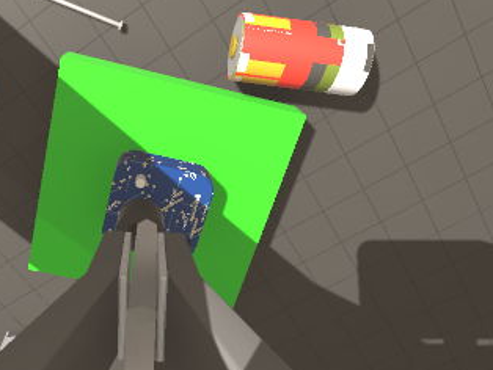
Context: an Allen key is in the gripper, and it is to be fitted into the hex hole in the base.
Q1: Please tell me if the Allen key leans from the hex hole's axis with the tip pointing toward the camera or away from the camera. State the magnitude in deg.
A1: Away, 4°
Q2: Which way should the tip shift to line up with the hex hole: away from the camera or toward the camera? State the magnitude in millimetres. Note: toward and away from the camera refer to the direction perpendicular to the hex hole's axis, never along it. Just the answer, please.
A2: Away, 5.4 mm
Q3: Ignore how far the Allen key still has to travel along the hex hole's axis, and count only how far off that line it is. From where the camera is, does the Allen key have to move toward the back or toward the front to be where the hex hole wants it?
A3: back
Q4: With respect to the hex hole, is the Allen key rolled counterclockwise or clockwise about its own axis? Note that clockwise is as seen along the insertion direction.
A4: Counterclockwise
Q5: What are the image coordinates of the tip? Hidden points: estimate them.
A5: (147, 228)
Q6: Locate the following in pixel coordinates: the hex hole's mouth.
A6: (140, 231)
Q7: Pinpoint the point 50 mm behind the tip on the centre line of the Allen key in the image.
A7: (142, 302)
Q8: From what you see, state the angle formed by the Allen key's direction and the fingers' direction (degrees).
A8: 4°
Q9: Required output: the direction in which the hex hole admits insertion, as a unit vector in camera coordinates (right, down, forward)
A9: [0.01, -0.40, 0.92]
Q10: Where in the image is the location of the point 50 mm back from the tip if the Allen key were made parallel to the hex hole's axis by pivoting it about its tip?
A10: (145, 312)
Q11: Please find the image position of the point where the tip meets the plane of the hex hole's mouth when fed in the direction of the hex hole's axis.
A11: (147, 219)
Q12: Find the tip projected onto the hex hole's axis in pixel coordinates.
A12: (139, 240)
